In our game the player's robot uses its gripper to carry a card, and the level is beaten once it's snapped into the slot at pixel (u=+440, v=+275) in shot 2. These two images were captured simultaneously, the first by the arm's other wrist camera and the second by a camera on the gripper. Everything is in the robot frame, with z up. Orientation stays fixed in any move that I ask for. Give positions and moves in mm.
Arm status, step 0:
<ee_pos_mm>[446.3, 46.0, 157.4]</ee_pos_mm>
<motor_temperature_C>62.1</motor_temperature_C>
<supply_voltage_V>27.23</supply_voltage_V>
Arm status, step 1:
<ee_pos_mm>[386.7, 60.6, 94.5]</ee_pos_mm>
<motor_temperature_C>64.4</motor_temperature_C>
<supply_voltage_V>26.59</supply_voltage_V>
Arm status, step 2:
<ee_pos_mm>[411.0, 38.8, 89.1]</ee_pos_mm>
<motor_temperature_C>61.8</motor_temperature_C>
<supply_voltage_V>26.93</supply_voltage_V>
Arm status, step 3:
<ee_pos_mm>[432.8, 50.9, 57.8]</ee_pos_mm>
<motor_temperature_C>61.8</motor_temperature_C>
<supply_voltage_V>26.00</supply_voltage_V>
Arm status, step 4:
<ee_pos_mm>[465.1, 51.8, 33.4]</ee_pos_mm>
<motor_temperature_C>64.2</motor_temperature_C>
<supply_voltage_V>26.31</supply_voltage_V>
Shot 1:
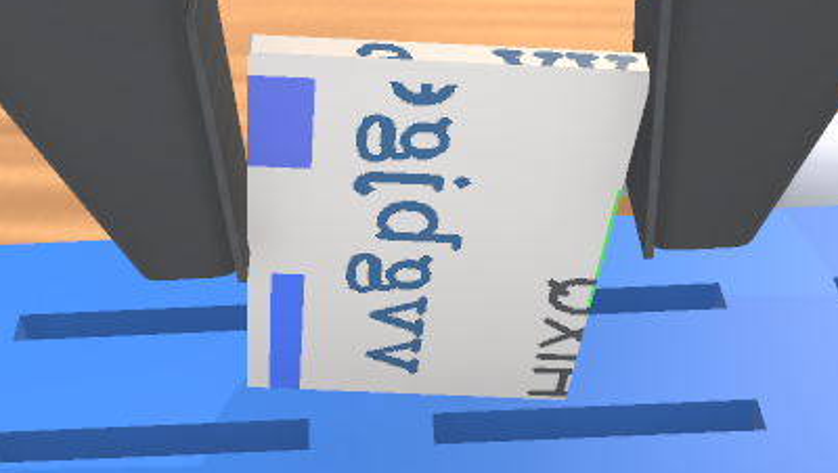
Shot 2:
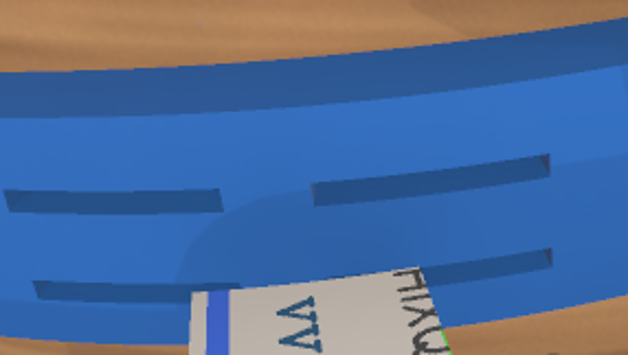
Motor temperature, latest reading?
64.2 C
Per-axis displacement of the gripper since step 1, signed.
[78.4, -8.8, -61.1]
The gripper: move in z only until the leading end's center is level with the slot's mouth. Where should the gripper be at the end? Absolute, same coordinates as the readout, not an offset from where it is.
[465.1, 51.8, 30.6]
